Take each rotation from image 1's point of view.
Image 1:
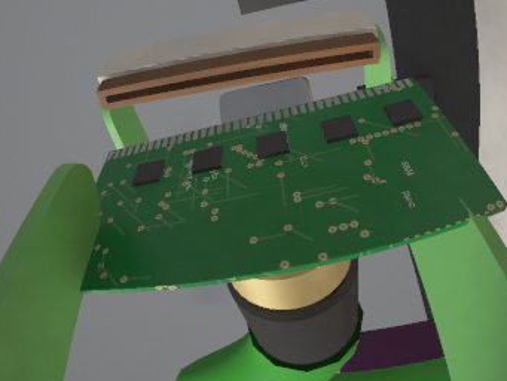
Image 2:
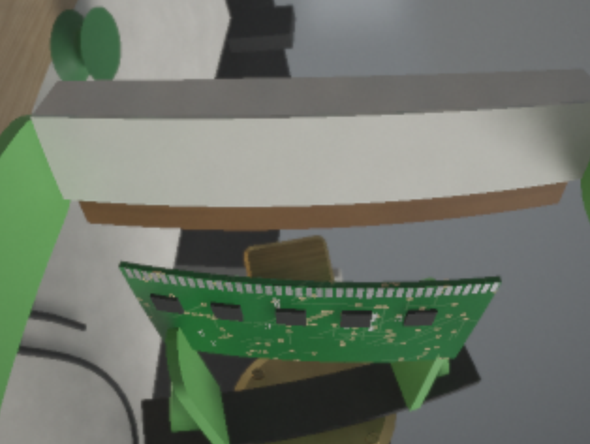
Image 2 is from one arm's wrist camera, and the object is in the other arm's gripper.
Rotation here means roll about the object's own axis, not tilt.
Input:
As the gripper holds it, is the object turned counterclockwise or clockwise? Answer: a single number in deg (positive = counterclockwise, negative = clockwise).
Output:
+16
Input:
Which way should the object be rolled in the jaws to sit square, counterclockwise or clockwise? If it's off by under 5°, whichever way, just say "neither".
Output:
clockwise
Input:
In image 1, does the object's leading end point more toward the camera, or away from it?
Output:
away
